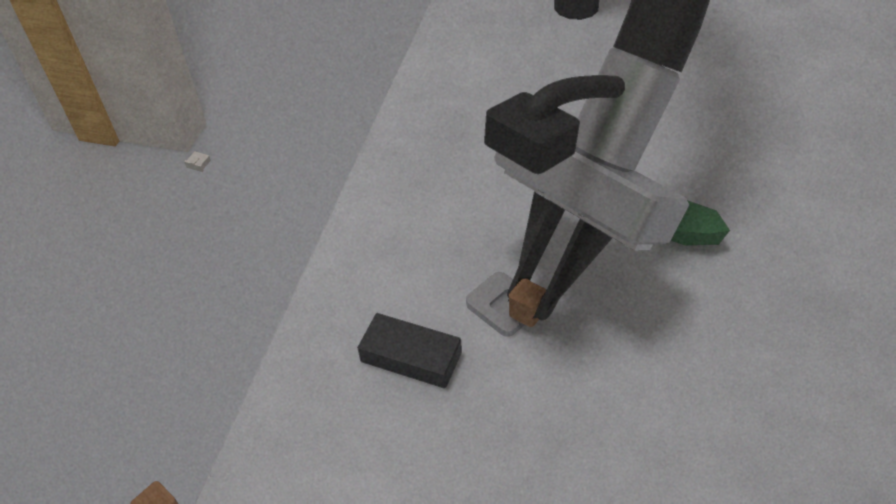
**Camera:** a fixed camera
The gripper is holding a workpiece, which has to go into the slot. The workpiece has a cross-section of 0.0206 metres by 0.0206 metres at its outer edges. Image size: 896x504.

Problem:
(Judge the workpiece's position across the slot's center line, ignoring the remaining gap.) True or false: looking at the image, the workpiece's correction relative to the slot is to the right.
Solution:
False
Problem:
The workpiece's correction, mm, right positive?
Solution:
-13.8 mm
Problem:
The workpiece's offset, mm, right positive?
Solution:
13.8 mm
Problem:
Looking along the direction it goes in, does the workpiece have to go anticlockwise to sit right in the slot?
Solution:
No
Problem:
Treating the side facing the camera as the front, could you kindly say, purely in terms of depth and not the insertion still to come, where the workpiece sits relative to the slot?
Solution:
In front of it
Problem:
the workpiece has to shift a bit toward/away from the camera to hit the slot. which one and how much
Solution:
away, 8.0 mm
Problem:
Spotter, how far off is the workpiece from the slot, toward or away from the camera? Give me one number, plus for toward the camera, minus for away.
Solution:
+8.0 mm
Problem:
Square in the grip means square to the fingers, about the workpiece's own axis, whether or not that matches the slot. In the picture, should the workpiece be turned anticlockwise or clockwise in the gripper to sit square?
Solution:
clockwise
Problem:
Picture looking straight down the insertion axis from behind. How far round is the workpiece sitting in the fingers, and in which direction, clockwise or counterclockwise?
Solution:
9° counterclockwise
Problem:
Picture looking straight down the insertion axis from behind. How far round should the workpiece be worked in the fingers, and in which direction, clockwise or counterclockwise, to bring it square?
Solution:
9° clockwise
